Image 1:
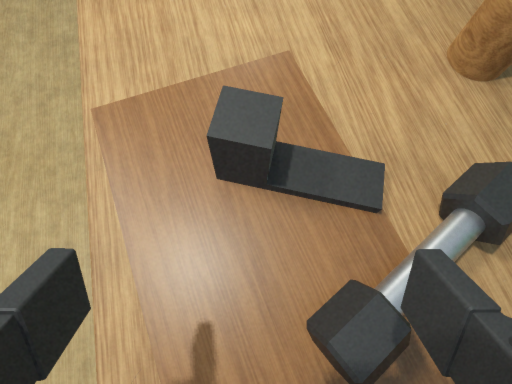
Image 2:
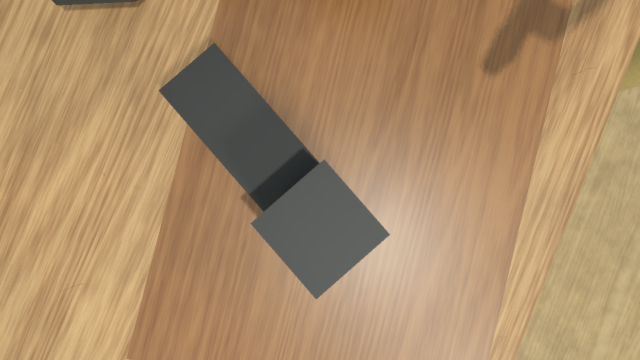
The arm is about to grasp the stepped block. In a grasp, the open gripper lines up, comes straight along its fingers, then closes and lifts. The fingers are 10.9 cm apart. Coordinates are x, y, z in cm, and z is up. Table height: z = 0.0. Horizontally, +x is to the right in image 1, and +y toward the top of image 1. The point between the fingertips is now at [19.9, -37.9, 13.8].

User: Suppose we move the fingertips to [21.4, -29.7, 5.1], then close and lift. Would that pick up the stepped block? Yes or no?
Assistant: No

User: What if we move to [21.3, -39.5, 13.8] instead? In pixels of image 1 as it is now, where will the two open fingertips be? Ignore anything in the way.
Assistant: [117, 332] and [456, 330]

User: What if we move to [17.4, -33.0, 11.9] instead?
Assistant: [73, 169] and [313, 171]
